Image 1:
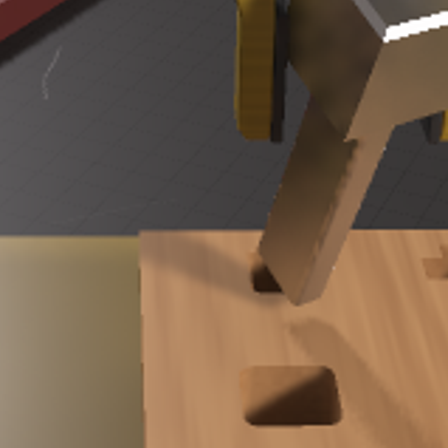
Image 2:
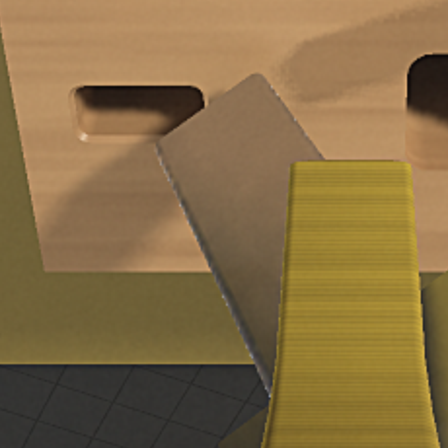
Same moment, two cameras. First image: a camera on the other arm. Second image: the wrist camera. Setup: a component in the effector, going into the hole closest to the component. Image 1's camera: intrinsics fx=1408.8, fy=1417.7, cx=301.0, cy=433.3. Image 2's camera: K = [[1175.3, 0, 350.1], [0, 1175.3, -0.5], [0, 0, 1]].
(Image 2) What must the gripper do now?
Tilt the component's back end 18° to the left and 14° further from the camera, pivoting on its tip. Turn it 28° clockwise, as seen from its back end. Move the component 8 mm to the left and 4 mm further from the camera. Then guide it straight in.
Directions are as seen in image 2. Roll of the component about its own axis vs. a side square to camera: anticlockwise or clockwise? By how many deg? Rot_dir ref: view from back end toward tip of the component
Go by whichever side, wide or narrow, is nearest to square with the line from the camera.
5° anticlockwise
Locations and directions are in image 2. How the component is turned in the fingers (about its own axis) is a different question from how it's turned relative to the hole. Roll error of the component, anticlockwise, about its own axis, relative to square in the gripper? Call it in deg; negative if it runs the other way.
27
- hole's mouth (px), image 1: (270, 269)
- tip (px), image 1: (289, 272)
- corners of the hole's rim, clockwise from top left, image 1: (248, 248), (284, 248), (292, 291), (254, 291)
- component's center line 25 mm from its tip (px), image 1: (326, 174)
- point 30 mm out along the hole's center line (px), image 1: (278, 108)
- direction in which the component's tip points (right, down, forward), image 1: [-0.23, 0.49, 0.84]
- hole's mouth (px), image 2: (139, 114)
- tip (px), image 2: (220, 127)
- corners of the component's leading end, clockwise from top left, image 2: (149, 145), (258, 67), (288, 109), (182, 185)
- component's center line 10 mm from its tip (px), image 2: (248, 174)
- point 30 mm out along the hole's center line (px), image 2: (83, 331)
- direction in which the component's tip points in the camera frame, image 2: [-0.36, -0.35, 0.87]
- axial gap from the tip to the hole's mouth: 5 mm
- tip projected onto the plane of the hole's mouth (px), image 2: (224, 97)
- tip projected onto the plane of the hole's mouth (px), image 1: (287, 298)
